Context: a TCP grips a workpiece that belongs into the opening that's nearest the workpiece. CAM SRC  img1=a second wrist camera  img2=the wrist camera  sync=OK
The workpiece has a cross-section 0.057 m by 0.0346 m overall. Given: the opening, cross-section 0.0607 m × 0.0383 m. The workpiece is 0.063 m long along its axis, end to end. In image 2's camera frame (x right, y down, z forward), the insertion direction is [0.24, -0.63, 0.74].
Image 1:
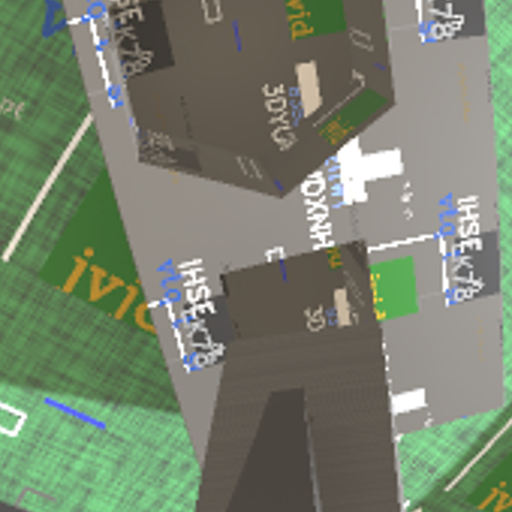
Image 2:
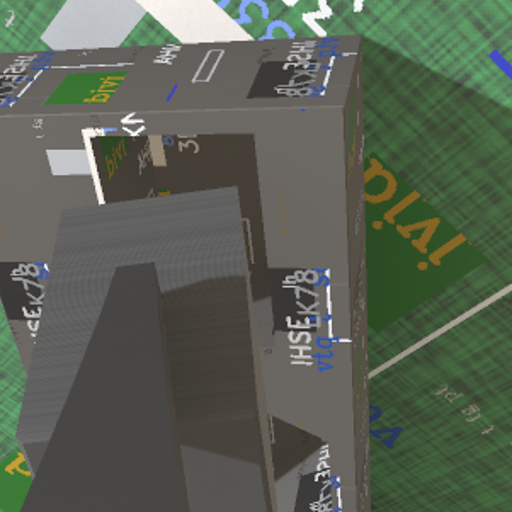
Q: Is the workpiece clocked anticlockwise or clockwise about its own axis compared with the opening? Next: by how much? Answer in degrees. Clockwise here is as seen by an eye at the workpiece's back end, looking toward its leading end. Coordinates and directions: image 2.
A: anticlockwise, 1°

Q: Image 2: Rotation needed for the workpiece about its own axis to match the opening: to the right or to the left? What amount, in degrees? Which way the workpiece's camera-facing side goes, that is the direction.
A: right, 1°

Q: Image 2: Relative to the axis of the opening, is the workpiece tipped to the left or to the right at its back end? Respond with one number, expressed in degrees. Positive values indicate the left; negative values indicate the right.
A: -13

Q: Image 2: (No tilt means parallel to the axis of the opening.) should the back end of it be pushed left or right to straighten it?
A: left

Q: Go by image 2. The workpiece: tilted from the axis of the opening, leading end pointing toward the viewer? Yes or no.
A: no

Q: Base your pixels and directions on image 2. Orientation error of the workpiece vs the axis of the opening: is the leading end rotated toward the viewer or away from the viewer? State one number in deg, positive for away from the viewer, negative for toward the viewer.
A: +6
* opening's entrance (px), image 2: [188, 248]

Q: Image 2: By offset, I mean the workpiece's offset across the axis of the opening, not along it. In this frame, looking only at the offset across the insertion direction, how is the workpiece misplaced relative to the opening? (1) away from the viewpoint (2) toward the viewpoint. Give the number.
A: 2
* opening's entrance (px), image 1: [311, 355]
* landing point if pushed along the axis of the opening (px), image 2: [202, 237]
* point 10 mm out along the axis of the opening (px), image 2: [178, 272]
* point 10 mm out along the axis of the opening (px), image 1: [320, 374]
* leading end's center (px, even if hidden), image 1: [324, 428]
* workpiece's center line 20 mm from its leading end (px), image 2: [171, 371]
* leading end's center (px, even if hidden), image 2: [172, 309]
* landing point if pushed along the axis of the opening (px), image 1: [299, 369]

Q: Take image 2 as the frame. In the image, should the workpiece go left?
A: Yes

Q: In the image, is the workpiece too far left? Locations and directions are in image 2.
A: No
